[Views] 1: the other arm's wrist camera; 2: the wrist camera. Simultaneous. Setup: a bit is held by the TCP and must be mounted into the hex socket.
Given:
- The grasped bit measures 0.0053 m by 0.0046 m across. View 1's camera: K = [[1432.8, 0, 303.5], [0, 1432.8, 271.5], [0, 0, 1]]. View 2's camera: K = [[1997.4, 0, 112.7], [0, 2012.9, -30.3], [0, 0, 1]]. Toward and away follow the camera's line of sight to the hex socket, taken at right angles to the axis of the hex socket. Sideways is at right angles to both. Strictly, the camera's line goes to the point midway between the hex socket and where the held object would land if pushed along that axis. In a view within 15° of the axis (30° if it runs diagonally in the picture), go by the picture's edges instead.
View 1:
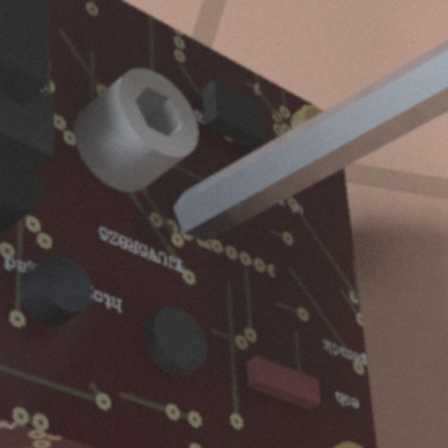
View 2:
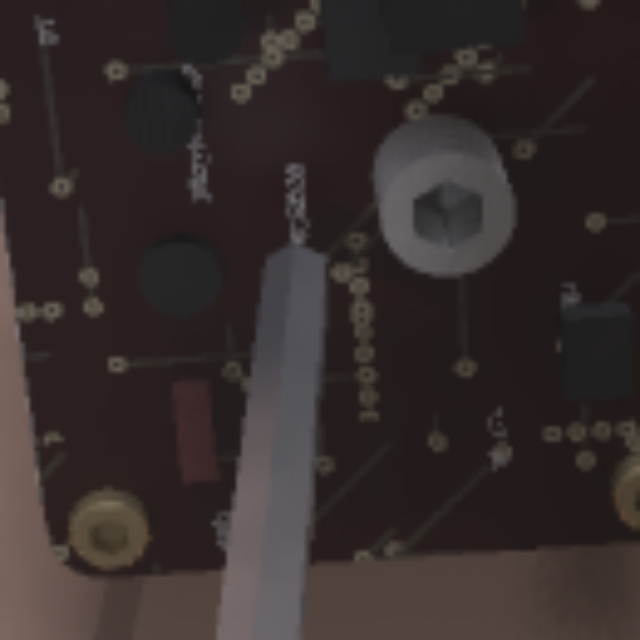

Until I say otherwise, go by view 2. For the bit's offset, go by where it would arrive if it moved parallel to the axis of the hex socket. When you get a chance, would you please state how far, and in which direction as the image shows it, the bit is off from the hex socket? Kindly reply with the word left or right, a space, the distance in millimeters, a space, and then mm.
left 11.9 mm

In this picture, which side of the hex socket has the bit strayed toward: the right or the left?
It has strayed toward the left.

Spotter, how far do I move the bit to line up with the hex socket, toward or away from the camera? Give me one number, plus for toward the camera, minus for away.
+2.2 mm

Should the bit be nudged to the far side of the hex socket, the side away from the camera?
No

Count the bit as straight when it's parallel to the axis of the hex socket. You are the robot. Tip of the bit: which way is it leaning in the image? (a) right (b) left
a

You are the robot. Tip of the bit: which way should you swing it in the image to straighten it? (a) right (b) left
b

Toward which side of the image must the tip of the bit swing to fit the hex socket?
Left
